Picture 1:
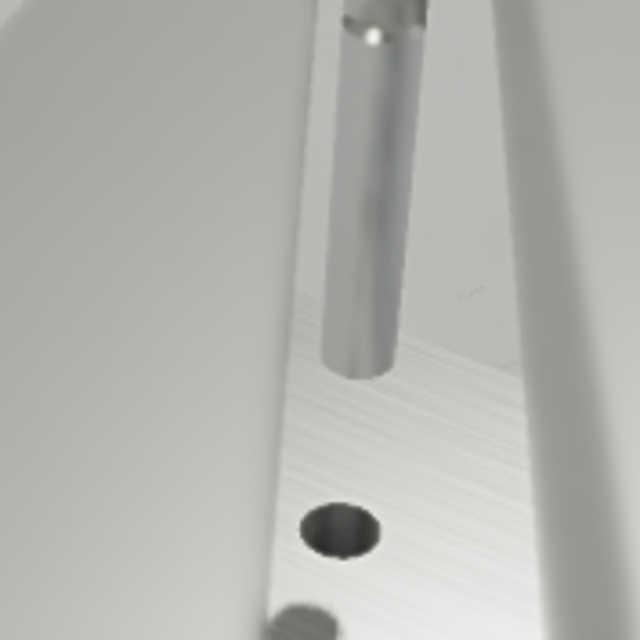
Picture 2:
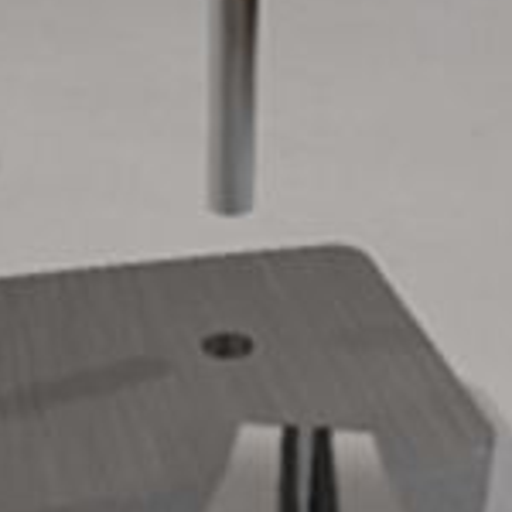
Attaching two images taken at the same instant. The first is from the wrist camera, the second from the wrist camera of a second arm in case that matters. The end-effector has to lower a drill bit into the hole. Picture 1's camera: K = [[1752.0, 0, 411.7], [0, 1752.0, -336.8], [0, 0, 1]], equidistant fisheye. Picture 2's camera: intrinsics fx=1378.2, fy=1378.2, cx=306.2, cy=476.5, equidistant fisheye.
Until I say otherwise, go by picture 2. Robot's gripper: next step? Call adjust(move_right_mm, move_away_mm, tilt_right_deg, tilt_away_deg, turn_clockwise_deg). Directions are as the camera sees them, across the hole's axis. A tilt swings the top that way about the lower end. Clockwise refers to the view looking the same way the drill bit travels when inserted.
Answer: adjust(-0.1, 0.4, 0, 0, 0)
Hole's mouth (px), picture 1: (340, 530)
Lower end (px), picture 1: (357, 361)
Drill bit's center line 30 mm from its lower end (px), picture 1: (378, 90)
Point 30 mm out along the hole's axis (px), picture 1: (358, 303)
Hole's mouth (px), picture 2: (227, 345)
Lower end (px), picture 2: (230, 209)
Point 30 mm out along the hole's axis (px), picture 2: (230, 166)
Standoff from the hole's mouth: 23.3 mm
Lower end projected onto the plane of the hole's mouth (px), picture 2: (228, 346)
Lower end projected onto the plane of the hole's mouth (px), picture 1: (343, 532)
